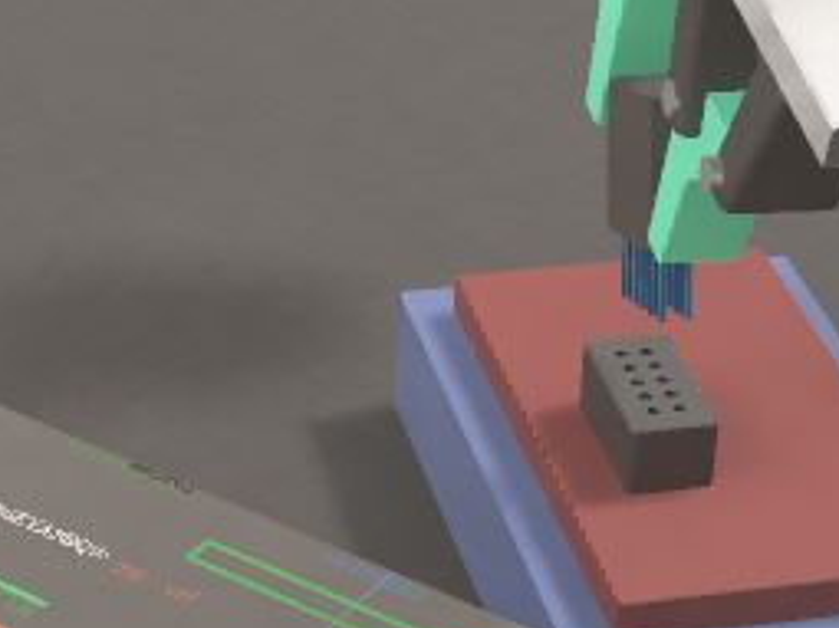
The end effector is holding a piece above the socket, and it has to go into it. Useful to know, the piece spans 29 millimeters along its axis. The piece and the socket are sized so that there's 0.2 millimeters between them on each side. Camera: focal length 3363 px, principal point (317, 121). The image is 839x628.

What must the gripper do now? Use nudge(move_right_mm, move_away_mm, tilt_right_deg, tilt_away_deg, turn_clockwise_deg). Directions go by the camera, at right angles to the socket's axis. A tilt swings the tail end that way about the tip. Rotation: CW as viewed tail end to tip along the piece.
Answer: nudge(-0.1, 0.1, 4, -18, 0)
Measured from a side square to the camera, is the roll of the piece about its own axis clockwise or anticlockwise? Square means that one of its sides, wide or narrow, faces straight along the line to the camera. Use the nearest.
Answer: anticlockwise
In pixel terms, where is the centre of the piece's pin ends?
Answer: (657, 307)
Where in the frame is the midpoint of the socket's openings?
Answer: (650, 379)
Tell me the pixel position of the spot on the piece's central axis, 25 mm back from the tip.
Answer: (658, 118)
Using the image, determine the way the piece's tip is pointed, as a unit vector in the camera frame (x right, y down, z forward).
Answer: [0.01, 0.98, 0.17]
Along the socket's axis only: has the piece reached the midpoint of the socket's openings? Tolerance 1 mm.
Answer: no
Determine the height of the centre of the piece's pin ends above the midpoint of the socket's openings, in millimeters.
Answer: 11.2 mm
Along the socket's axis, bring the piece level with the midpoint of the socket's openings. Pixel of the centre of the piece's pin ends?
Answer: (650, 380)
